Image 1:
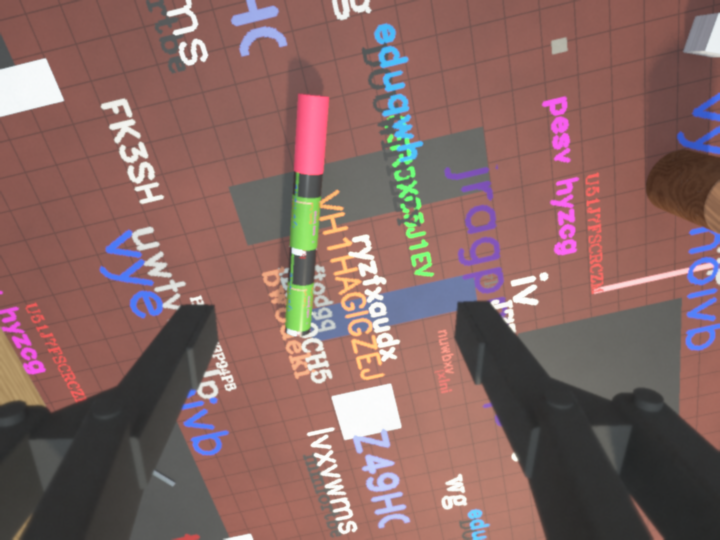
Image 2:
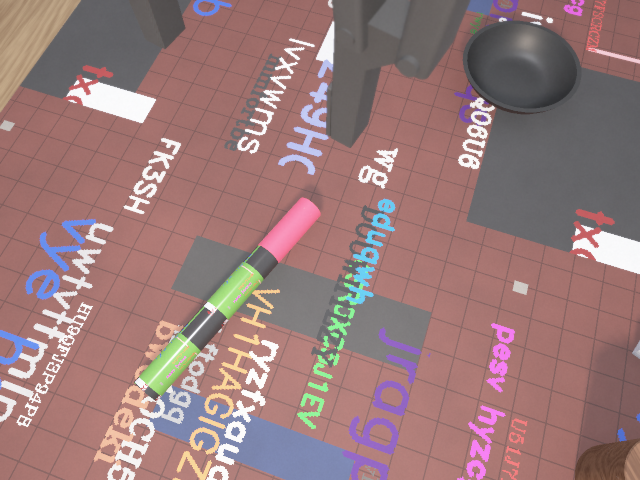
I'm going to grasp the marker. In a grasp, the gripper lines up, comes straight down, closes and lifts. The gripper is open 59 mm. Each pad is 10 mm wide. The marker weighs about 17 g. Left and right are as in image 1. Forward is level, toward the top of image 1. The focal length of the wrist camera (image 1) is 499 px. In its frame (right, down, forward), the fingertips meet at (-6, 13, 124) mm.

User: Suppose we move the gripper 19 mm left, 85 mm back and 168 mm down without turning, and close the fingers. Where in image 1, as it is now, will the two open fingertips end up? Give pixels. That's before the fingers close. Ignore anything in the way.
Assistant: (260, 317) and (356, 316)

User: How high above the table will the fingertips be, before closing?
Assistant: 8 mm

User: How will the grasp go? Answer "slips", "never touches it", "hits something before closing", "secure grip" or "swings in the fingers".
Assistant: secure grip

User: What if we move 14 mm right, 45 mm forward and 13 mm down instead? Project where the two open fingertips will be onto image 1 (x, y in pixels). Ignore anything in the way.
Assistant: (267, 125) and (512, 126)

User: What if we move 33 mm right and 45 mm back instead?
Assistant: (352, 461) and (558, 455)

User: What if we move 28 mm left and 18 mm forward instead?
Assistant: (86, 255) and (343, 253)

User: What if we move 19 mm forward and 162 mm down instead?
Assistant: (280, 148) and (390, 148)

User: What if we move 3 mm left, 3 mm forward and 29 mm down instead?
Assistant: (227, 268) and (424, 266)

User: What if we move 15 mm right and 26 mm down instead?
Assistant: (286, 279) and (483, 277)

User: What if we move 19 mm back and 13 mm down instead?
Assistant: (234, 359) and (440, 356)

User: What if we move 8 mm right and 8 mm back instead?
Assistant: (251, 350) and (482, 347)
